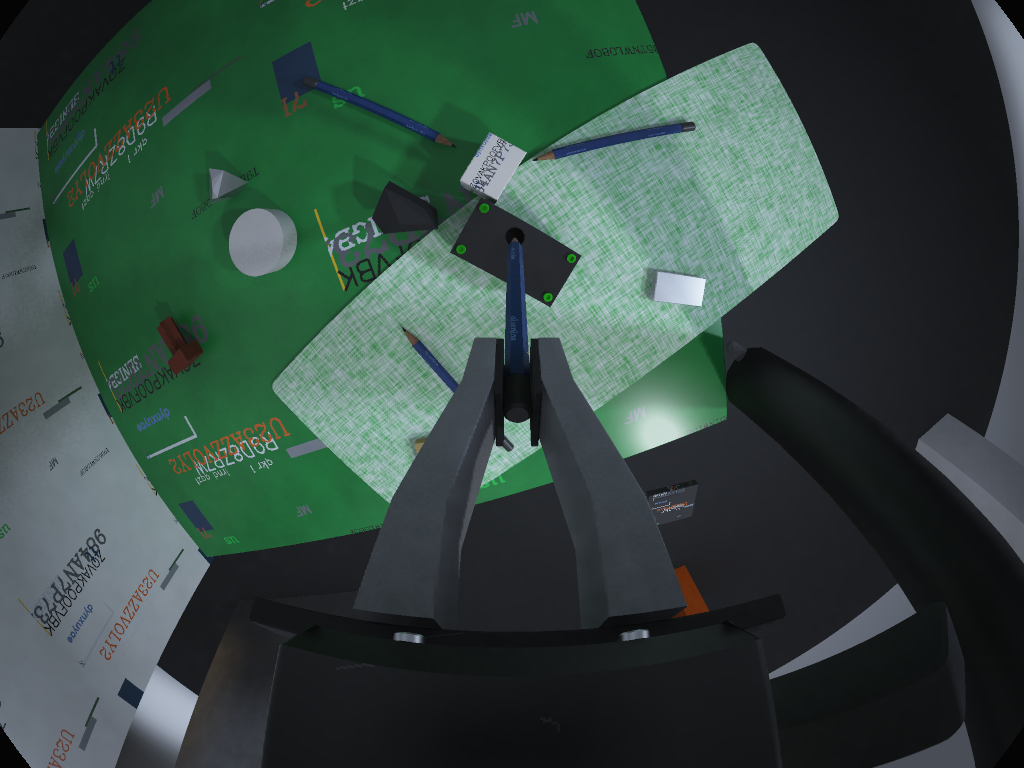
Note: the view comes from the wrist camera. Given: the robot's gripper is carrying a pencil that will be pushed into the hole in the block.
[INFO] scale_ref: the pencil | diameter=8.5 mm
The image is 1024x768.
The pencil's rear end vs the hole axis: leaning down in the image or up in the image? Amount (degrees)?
18.8 degrees down
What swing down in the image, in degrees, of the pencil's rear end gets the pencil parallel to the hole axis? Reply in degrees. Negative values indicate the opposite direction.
-18.8
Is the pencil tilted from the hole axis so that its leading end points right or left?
right
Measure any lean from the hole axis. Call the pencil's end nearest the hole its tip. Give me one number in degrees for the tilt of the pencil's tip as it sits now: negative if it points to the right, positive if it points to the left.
-4.6°
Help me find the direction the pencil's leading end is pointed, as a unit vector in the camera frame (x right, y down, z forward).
[0.00, -0.66, 0.75]
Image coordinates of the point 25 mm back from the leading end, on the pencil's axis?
(515, 252)
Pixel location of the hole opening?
(514, 236)
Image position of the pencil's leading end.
(514, 237)
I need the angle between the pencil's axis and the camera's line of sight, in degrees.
19.9
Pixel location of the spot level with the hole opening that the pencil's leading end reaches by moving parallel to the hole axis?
(511, 237)
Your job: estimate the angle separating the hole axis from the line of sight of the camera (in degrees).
5.3
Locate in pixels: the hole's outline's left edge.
(505, 236)
